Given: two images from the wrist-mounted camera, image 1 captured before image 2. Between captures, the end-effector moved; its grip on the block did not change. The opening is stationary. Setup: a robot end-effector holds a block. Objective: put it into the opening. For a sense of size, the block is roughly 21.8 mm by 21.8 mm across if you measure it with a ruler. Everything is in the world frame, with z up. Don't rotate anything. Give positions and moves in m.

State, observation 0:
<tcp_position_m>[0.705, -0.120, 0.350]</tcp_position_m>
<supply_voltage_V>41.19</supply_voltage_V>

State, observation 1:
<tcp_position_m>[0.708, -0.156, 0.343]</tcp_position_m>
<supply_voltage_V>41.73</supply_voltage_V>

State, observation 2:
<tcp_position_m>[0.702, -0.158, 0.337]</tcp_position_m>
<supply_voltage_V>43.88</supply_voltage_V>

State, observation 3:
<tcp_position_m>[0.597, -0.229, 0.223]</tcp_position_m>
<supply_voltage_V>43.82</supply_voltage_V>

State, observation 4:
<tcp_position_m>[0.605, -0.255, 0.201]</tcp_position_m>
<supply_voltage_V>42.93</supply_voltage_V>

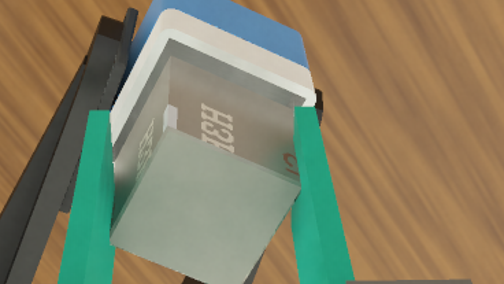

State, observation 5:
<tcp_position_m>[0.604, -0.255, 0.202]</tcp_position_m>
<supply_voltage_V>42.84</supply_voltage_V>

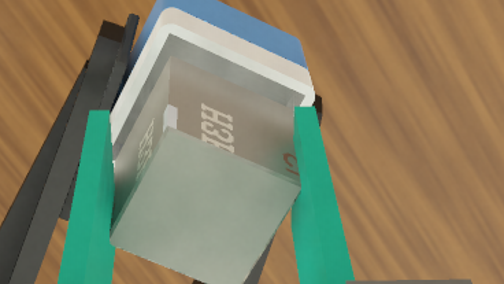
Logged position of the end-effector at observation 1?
[0.708, -0.156, 0.343]
